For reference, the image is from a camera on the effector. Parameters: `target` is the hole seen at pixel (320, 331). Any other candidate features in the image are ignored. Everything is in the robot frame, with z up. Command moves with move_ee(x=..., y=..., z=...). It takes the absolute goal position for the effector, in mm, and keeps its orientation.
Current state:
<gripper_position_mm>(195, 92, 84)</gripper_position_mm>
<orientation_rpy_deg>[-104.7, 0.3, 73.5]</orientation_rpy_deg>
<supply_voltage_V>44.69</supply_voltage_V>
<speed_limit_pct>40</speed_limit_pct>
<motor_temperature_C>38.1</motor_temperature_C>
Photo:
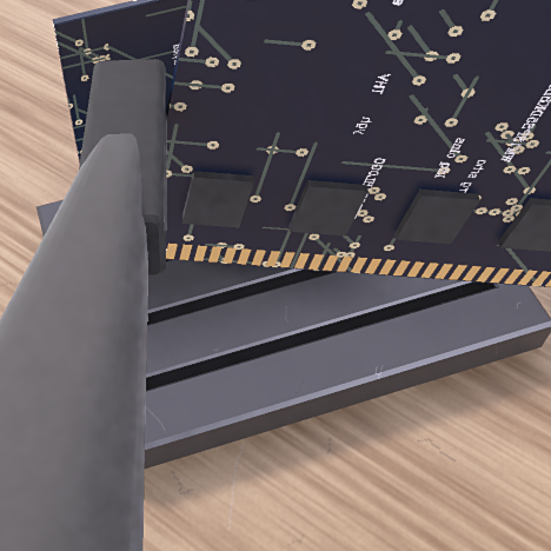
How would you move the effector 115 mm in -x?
move_ee(x=80, y=92, z=84)
